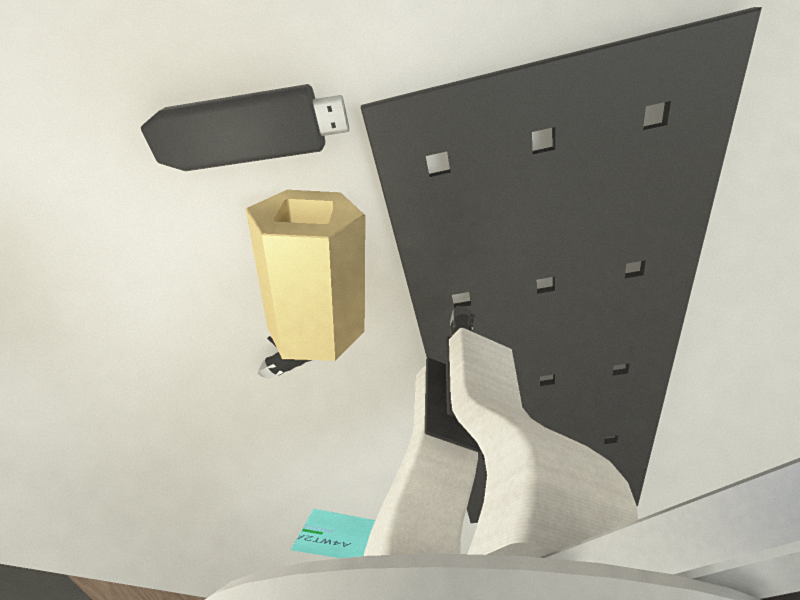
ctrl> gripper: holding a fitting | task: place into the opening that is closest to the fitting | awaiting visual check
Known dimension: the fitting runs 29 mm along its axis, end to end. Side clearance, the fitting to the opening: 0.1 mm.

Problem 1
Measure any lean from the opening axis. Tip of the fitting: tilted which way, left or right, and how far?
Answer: 5° to the right
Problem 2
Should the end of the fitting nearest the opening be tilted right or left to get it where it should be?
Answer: left
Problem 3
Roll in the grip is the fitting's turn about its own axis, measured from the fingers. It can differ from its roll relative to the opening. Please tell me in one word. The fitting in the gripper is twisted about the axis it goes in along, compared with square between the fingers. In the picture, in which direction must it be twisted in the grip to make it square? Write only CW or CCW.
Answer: CW
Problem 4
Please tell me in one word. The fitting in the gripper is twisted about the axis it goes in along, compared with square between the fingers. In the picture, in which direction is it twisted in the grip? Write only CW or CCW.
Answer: CCW
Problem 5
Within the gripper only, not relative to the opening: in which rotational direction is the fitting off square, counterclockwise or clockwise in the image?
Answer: Counterclockwise
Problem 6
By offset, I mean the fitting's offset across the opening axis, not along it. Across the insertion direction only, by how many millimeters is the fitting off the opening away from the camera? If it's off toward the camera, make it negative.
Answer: -4 mm
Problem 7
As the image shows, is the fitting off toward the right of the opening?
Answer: No
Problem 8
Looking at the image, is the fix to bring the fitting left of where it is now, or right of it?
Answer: The fix is to bring it right.
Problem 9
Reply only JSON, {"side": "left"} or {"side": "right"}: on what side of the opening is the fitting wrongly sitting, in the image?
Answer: {"side": "left"}
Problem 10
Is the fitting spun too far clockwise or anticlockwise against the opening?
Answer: clockwise
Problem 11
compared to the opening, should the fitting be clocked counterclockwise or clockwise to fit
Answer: counterclockwise
